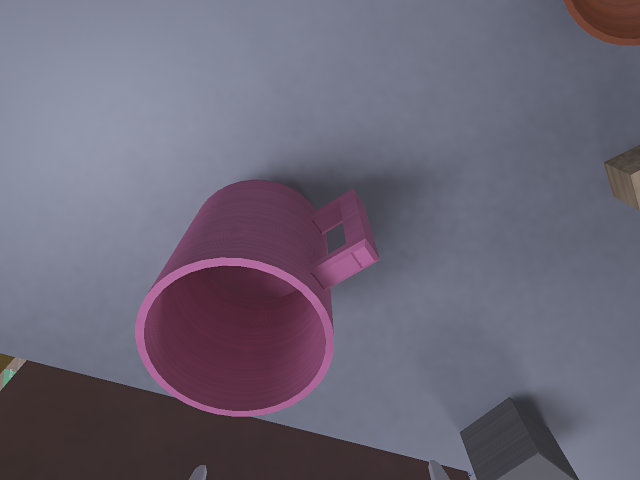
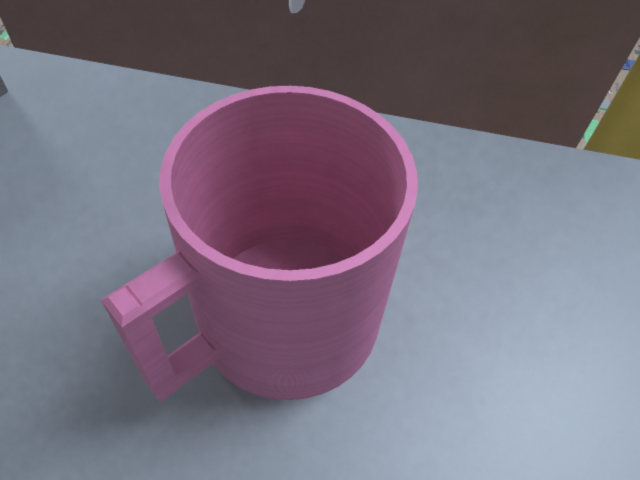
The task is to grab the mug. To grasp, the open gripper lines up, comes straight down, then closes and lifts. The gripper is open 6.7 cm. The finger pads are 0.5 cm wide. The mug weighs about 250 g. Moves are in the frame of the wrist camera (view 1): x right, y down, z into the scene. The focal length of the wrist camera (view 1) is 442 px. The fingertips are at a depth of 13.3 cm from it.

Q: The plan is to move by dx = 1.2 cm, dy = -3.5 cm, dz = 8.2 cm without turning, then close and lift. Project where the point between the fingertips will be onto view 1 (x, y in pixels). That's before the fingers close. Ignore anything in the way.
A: (344, 308)

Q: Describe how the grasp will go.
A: It's held firmly, and lifts cleanly.
